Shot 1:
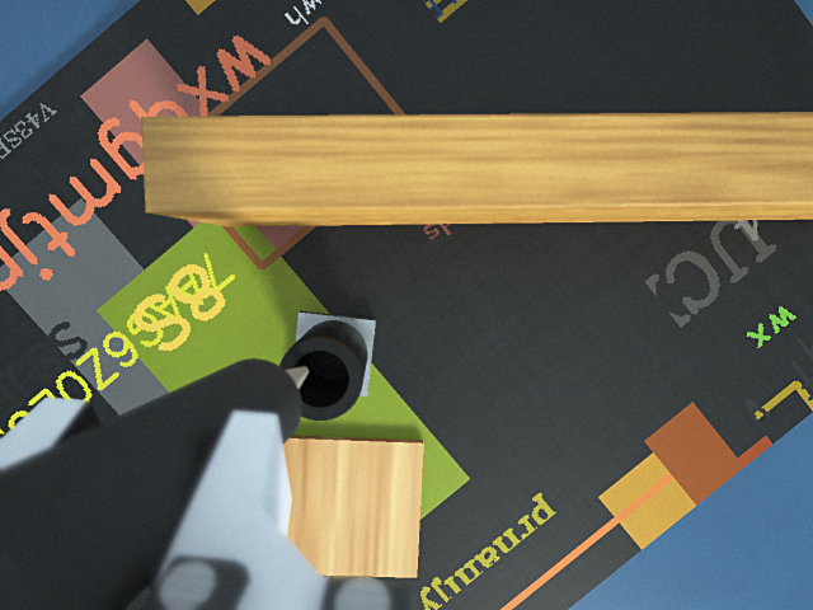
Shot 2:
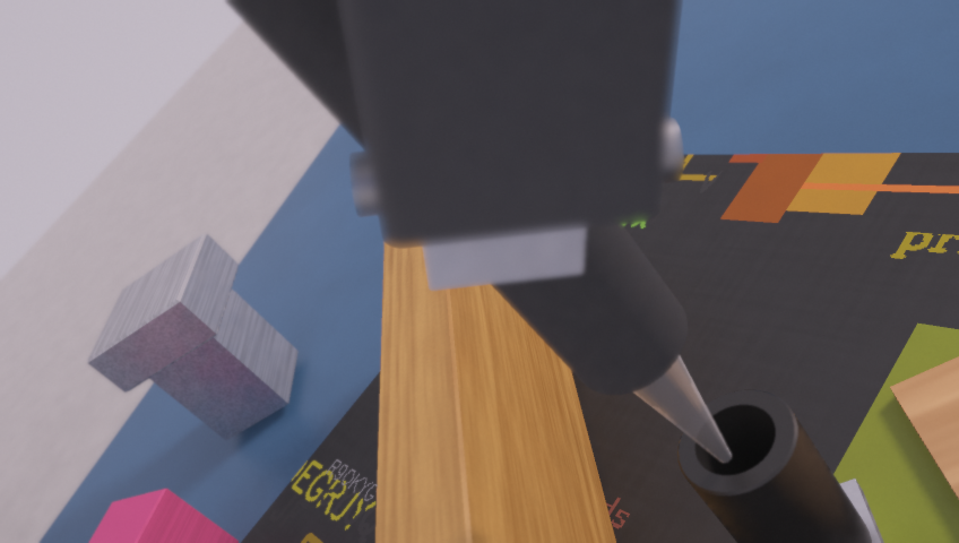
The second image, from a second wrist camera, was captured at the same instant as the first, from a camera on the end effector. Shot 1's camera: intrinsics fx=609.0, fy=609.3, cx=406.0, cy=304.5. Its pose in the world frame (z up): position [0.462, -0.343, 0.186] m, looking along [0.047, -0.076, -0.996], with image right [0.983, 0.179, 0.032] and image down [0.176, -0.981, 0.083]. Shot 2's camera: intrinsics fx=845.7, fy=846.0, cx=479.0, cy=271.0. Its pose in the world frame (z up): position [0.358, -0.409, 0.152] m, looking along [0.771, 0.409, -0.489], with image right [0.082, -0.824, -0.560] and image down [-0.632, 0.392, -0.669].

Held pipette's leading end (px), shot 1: (304, 370)
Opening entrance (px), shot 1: (320, 379)
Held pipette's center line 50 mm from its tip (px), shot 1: (223, 428)
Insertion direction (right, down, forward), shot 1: [-0.03, -0.08, 1.00]
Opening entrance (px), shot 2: (734, 439)
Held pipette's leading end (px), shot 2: (725, 456)
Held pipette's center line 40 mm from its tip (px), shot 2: (611, 319)
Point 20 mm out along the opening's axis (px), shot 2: (680, 364)
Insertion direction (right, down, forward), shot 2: [0.56, 0.67, 0.49]
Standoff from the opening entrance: 1.2 mm
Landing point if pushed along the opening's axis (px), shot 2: (728, 461)
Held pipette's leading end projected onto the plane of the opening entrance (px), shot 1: (305, 369)

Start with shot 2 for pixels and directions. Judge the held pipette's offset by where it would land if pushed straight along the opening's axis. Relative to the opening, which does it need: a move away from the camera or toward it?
away

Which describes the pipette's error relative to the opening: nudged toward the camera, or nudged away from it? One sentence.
It's nudged toward the camera.

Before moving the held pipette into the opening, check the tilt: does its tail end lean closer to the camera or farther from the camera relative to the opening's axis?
Closer

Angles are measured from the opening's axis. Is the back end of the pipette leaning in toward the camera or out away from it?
toward

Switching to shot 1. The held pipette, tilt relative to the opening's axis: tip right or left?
Right

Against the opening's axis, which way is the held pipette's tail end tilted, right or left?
Left
